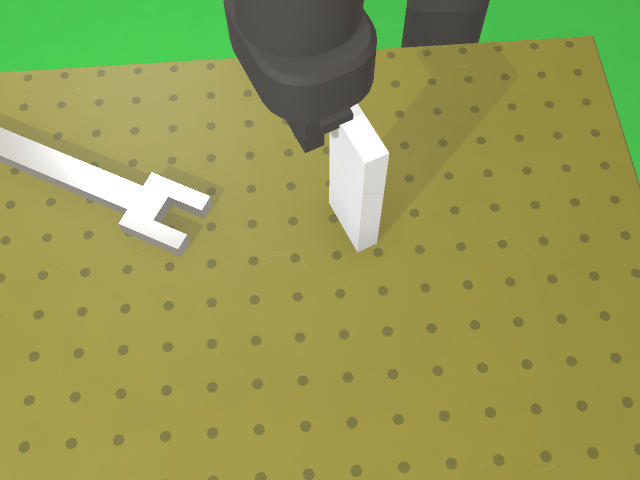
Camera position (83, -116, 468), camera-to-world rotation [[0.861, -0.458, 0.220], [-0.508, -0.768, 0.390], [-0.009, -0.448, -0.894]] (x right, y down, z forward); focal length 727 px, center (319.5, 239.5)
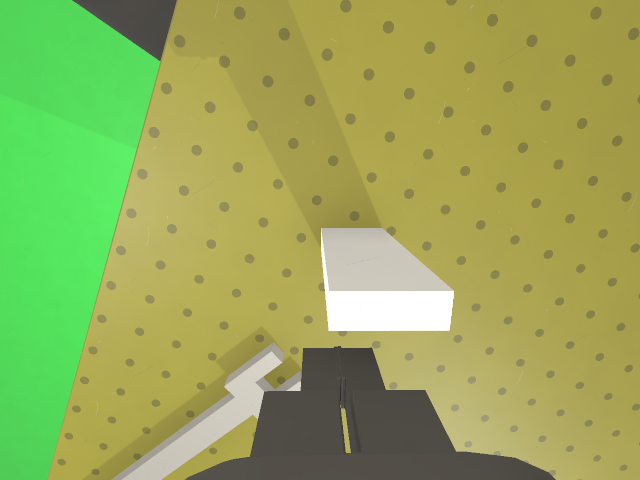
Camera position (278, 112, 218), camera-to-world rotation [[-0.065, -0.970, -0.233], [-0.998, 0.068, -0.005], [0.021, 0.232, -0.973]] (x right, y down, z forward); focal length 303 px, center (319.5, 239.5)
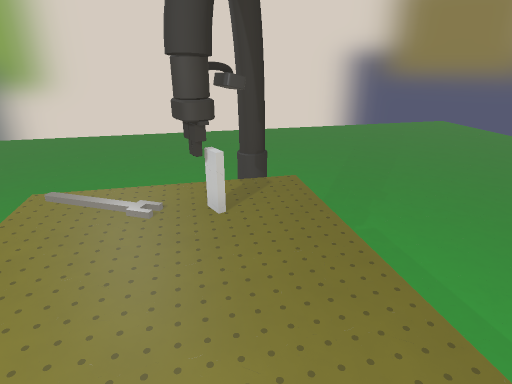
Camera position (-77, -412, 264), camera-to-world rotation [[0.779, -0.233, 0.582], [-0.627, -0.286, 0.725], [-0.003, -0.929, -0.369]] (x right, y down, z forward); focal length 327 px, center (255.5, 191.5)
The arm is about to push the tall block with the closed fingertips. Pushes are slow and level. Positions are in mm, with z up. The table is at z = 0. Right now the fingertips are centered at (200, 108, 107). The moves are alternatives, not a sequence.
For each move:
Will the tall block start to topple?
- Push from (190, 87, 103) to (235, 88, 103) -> Yes.
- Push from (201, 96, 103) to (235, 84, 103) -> Yes.
